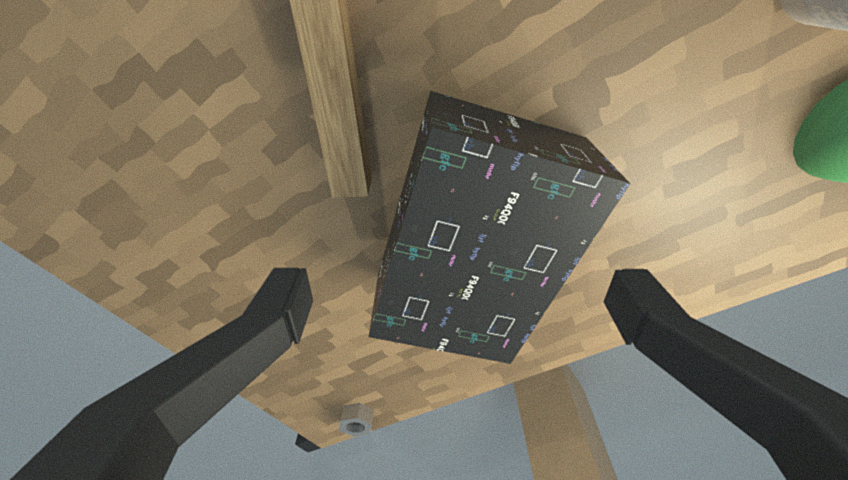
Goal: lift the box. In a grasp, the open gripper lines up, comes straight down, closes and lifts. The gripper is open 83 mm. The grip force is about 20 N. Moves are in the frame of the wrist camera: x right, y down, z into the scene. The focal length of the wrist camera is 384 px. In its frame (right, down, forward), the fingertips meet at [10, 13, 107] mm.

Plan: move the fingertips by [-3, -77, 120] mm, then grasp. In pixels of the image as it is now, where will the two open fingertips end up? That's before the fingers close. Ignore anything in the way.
[365, 131] and [505, 131]

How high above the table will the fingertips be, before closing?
7 mm

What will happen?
A finger hits the box on the way in.

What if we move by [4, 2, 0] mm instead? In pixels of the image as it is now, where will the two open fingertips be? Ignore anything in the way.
[326, 291] and [624, 292]

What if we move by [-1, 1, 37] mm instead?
[336, 274] and [557, 275]

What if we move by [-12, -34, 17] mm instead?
[288, 172] and [545, 173]

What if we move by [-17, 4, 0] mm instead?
[248, 299] and [547, 300]
